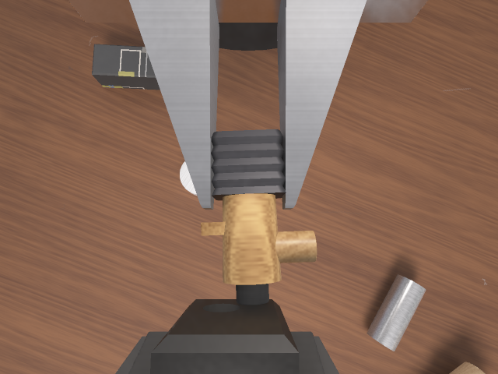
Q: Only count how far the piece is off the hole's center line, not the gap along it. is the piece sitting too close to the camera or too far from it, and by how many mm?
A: too far from the camera, 5.1 mm
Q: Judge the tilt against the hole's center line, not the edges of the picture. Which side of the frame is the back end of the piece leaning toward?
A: Left
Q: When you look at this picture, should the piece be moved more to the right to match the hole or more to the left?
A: left
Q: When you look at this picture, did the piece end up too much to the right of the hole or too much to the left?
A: right
